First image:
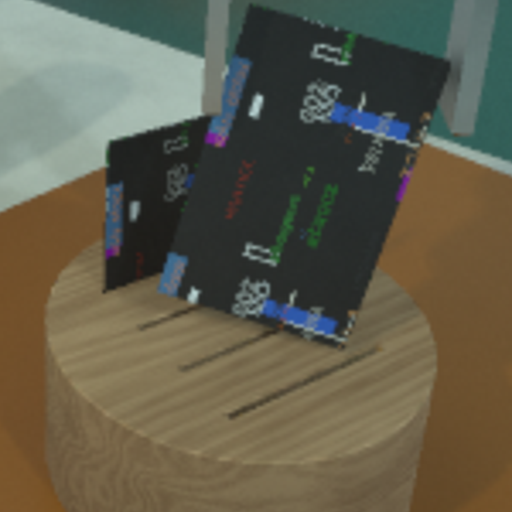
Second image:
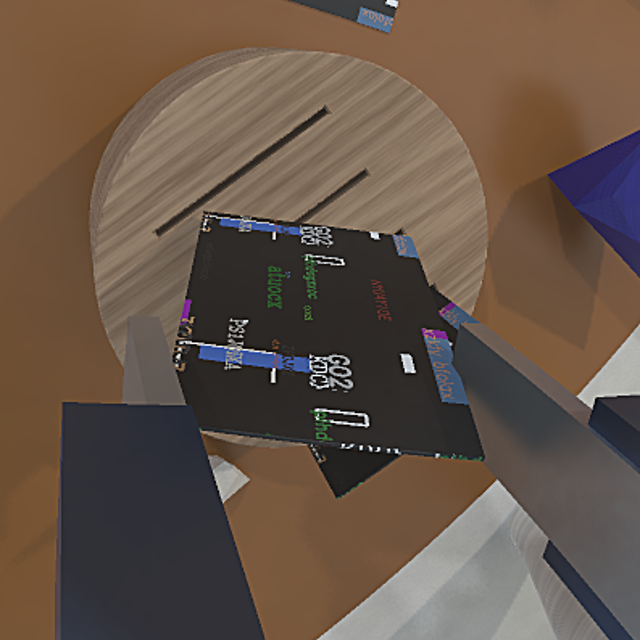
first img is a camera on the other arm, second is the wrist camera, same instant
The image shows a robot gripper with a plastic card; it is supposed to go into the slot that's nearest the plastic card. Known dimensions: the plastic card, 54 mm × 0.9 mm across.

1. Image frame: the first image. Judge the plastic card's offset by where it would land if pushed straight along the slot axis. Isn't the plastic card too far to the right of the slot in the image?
No
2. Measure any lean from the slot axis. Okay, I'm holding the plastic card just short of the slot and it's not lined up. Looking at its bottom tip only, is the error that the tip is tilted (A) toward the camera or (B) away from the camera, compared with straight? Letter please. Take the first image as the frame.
A
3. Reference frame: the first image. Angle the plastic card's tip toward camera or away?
away
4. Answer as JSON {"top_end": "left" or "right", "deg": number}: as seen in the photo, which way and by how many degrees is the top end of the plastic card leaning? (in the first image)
{"top_end": "right", "deg": 12}
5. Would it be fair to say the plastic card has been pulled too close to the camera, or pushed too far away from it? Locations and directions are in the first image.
pulled
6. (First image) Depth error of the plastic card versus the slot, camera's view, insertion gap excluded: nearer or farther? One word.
nearer
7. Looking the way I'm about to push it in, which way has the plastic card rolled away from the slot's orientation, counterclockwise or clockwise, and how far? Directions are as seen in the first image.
Clockwise, 40°.
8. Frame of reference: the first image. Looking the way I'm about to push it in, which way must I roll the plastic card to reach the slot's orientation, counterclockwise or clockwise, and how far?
Counterclockwise, 40°.
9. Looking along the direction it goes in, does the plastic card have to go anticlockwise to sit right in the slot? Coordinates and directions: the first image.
Yes
